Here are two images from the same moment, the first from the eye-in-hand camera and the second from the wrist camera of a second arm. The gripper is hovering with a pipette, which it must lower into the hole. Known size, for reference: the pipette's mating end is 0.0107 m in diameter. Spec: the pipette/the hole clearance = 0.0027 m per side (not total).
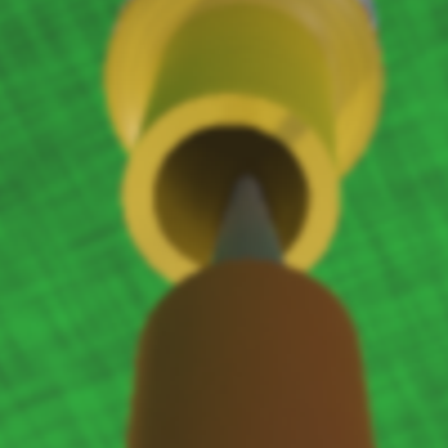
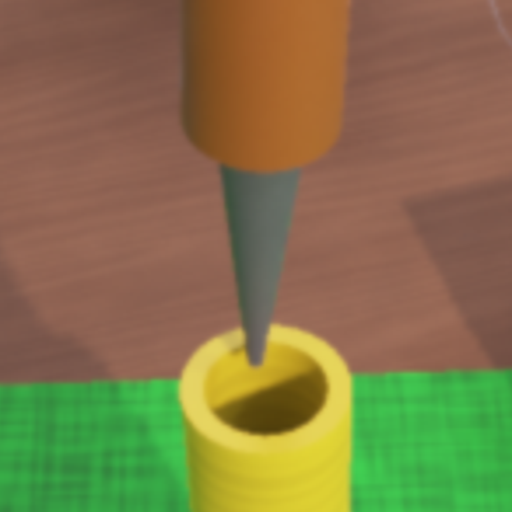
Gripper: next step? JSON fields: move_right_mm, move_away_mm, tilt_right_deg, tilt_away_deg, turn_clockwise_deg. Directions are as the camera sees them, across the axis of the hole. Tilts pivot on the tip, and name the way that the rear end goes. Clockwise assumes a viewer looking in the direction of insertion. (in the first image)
{"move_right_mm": -1.4, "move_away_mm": 2.3, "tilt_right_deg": -2, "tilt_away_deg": -2, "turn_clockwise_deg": 0}
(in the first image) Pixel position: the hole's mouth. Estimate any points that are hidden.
[231, 199]
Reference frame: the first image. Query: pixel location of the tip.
[246, 187]
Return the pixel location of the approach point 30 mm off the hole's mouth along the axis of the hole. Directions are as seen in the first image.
[218, 314]
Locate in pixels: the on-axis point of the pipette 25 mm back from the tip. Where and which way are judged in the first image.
[248, 289]
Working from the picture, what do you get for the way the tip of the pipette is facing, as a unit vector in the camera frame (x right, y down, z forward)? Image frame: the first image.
[-0.04, -0.44, 0.90]
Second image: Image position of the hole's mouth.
[266, 388]
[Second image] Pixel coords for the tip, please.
[255, 361]
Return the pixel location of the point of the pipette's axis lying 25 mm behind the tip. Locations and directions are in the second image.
[258, 214]
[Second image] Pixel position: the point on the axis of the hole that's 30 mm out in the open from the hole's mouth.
[260, 216]
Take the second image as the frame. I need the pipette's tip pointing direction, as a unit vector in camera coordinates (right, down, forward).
[-0.08, 0.59, 0.80]
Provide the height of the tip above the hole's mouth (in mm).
2.5 mm
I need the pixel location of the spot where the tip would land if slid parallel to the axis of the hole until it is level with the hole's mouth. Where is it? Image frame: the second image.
[255, 374]
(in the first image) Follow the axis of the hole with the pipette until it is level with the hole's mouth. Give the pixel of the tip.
[247, 179]
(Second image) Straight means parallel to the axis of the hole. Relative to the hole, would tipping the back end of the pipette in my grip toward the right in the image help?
No
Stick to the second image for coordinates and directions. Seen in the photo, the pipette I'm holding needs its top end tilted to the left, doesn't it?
Yes
